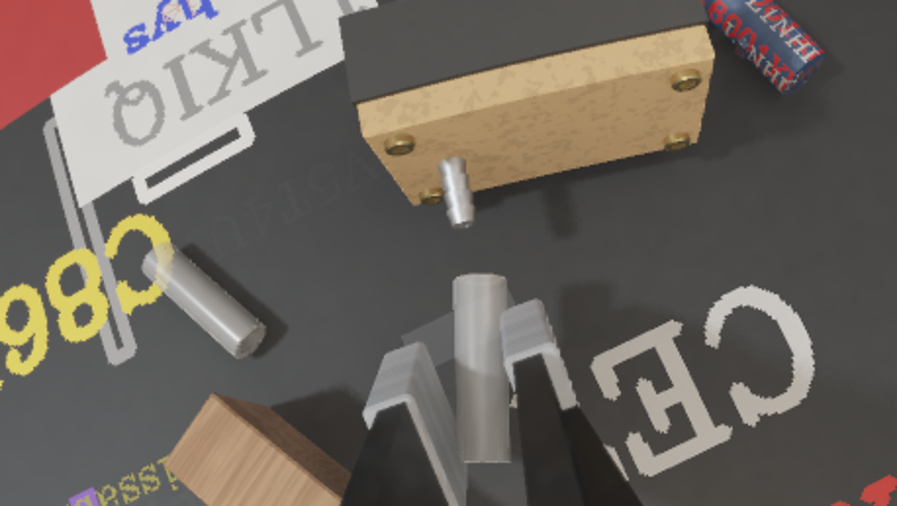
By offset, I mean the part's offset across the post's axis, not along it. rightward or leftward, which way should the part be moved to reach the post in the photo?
leftward
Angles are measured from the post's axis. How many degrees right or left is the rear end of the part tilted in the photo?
10° left.
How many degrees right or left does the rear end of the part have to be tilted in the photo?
10° right.
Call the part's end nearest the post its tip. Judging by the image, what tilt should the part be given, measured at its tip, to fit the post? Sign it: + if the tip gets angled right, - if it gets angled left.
-10°
